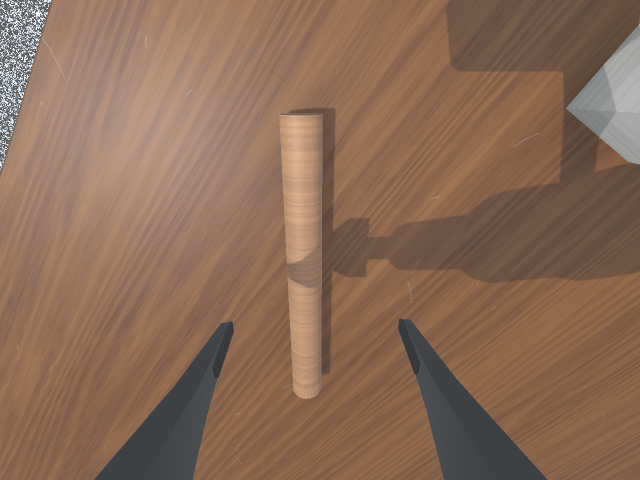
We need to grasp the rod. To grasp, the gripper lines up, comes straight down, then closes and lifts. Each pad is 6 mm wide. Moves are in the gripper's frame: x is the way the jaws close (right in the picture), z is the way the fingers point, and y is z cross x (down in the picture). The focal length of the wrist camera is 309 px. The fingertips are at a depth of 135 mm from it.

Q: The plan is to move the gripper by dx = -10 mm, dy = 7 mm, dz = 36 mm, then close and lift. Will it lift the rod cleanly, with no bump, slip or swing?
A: No

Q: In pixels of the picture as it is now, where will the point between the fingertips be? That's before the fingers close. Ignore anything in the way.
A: (297, 290)

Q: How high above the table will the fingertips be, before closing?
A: 19 mm

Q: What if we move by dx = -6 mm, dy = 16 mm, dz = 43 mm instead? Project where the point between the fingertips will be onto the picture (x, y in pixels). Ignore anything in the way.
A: (305, 296)

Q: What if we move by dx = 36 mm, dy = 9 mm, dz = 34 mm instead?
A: (381, 293)

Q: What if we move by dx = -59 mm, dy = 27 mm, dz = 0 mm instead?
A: (191, 371)

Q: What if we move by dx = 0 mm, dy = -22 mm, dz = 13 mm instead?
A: (315, 266)

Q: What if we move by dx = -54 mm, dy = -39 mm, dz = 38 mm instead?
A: (203, 211)

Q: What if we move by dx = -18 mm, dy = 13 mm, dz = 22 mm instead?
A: (281, 317)

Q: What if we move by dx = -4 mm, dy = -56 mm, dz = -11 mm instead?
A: (303, 213)
